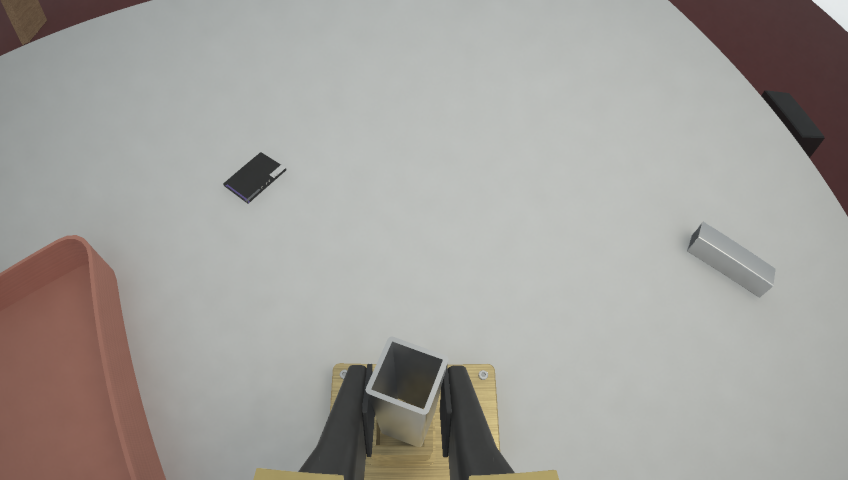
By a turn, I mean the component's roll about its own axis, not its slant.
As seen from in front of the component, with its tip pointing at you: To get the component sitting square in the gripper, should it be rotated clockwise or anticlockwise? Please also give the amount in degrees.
Clockwise, 21°
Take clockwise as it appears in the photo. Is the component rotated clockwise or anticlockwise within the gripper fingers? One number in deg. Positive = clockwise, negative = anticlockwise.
21
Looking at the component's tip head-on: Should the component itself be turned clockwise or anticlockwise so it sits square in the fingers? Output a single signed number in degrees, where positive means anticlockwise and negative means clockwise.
-21
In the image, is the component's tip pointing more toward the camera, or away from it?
Away
